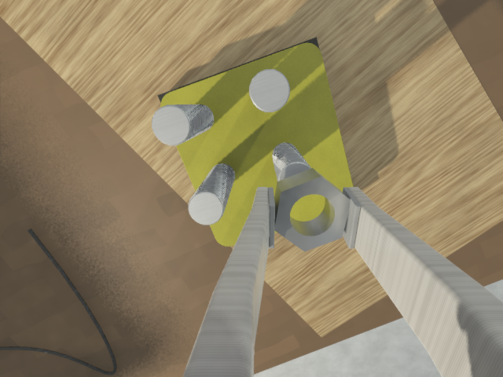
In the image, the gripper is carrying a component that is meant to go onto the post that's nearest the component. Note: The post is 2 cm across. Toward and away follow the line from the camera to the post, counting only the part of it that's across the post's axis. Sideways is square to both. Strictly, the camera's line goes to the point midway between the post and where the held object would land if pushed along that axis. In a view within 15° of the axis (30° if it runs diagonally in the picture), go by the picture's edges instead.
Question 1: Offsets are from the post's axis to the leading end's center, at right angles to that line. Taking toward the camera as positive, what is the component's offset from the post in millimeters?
-11 mm
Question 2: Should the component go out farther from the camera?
No
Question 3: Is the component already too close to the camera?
No
